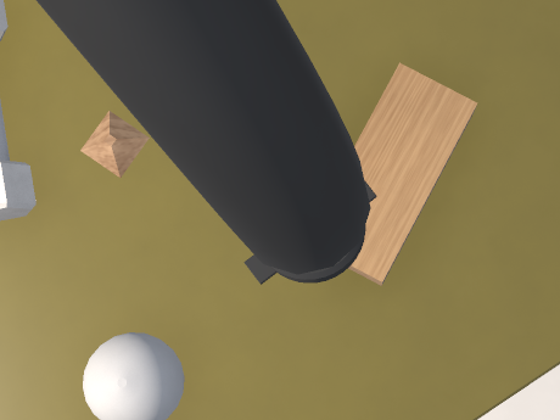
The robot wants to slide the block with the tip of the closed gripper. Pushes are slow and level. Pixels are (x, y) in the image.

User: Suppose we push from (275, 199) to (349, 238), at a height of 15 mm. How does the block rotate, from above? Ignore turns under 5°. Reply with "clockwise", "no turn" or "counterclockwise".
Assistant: counterclockwise

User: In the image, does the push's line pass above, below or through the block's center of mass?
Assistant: Below it

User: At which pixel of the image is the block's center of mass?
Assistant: (390, 175)
